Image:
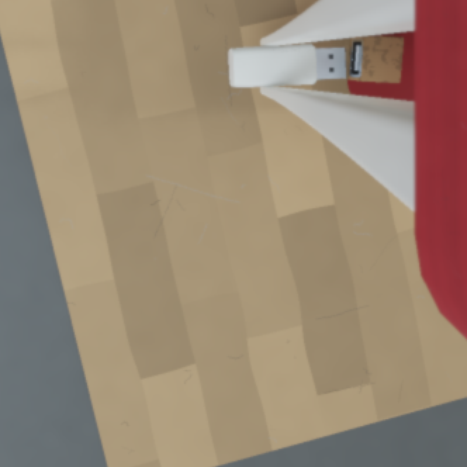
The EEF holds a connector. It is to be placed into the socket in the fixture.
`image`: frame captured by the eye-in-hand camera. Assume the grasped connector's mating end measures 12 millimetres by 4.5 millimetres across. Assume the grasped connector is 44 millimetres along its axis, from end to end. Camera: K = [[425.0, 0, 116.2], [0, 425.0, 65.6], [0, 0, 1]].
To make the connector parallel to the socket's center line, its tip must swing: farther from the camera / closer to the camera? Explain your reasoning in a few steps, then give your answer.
If it were straight, the connector would be seen about 59° from end-on
It's seen about 62° from end-on
Its tail end leans 62 - 59 = 3° farther from the camera, so its tip points closer to the camera
Answer: farther

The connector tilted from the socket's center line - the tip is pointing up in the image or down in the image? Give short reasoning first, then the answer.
Tip at (343, 62)
30 mm back along its center line: (266, 66)
If it were straight, that would be at (268, 58)
The difference has a component of 7.7 px down in the image
At about 2.56 px/mm, that's 7.7 / 2.56 = 3.0 mm
Its tail end leans asin(3.0 / 30) = 6° that way, so its tip points up in the image
Answer: up

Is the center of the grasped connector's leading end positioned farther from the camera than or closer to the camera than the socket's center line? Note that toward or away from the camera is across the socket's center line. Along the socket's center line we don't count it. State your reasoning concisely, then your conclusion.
Tip at (343, 62), socket at (356, 57)
Gap along the axis ≈ 1.8 mm
Pushed straight in, it lands at (347, 63)
Its miss has a component of 8.5 px farther from the camera
Scale that way ≈ 1.57 px/mm
Offset = 8.5 / 1.57 = 5.4 mm
Answer: farther

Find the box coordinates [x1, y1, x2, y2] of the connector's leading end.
[339, 47, 346, 78]

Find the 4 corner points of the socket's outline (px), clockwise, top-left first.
(353, 41), (361, 41), (359, 74), (350, 73)

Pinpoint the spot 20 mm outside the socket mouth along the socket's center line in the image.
(305, 55)

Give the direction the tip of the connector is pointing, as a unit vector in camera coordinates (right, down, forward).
[1.00, -0.05, -0.01]
